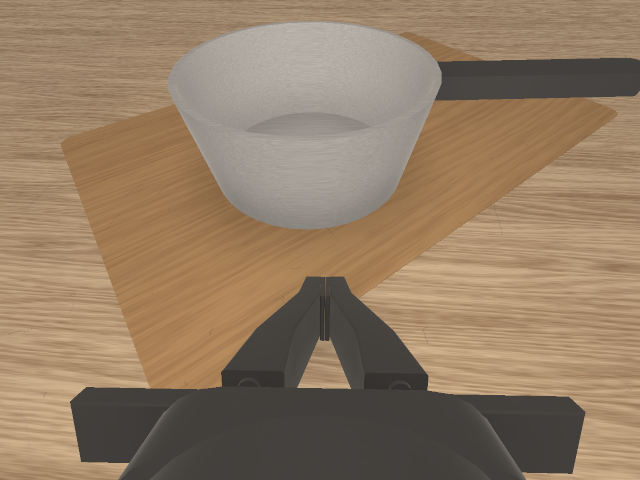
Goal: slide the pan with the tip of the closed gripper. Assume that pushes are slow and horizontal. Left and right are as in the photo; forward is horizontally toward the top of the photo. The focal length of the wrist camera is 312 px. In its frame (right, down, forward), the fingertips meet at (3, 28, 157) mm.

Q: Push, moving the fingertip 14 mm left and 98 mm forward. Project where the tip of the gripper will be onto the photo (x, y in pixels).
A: (303, 172)

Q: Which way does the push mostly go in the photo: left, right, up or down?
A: up

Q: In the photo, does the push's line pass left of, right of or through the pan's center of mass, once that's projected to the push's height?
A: Left of it

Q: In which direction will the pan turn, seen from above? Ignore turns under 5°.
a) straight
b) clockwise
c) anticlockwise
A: b
